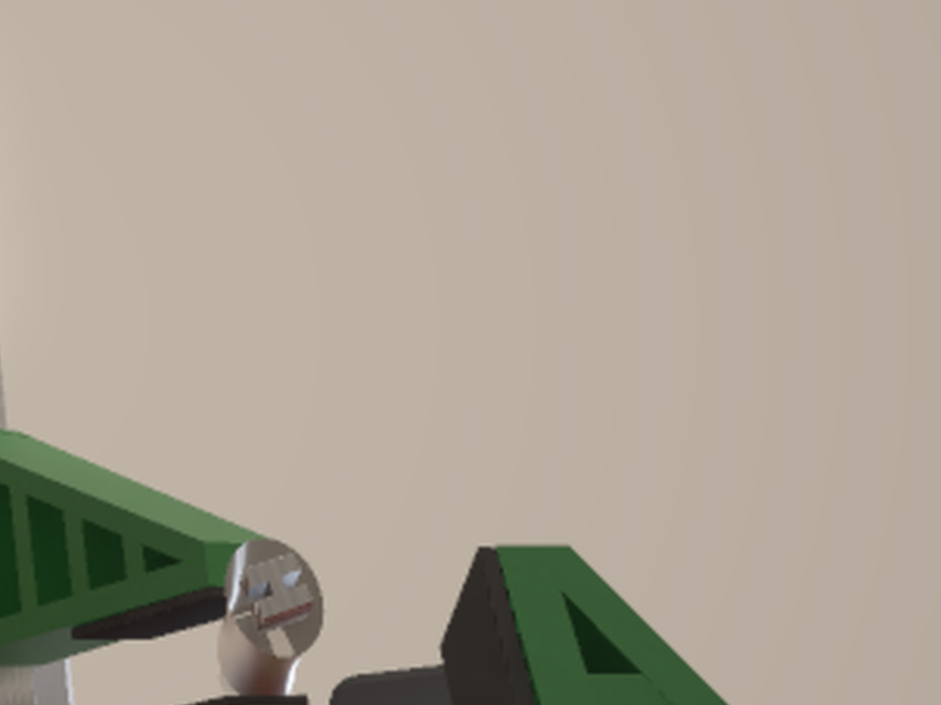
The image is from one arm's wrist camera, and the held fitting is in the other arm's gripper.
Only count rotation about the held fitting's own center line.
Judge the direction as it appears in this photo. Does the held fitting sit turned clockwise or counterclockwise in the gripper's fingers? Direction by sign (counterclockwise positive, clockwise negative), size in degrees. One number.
+13

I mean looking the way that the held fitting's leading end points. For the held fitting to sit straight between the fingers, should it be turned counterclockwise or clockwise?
counterclockwise

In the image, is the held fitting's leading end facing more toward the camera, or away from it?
toward

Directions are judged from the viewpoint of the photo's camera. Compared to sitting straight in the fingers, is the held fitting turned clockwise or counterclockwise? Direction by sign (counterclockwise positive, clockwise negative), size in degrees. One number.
+13
